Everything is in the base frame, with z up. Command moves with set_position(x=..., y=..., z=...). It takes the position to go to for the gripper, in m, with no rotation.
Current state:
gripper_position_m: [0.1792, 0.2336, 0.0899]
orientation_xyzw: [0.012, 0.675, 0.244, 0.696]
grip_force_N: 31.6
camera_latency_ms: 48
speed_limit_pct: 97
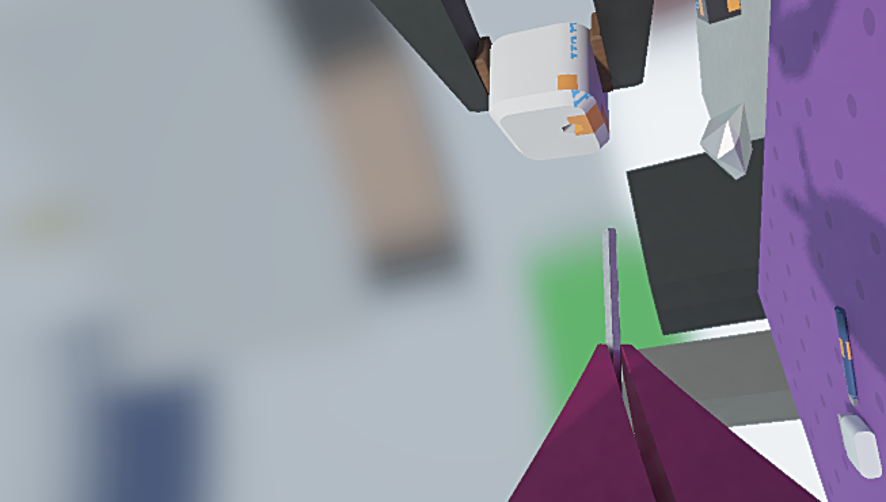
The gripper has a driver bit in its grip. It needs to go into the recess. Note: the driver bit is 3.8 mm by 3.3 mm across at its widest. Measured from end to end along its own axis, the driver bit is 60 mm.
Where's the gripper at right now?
[0.1792, 0.2336, 0.0899]

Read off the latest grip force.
31.6 N
